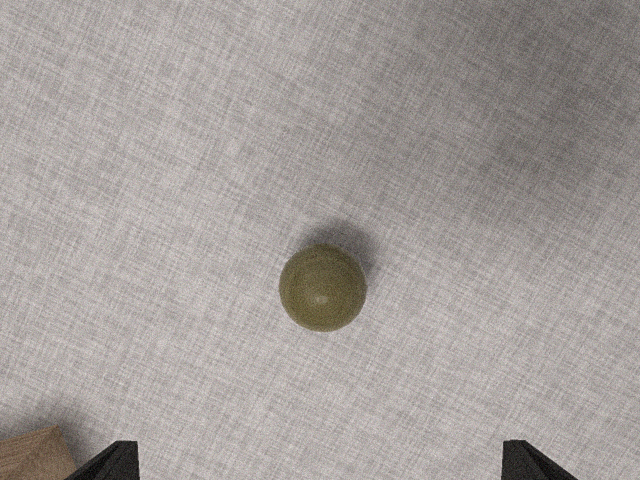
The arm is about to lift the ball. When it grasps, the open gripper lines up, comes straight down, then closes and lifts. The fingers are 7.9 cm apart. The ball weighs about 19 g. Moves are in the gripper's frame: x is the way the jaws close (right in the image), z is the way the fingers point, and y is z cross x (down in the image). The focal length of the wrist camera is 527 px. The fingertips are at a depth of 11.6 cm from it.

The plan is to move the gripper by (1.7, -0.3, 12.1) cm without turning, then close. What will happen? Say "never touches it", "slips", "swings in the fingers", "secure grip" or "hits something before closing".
secure grip

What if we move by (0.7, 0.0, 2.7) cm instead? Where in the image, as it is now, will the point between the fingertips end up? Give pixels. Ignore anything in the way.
(347, 417)

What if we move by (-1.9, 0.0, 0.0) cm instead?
(236, 477)

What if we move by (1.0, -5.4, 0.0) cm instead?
(370, 233)
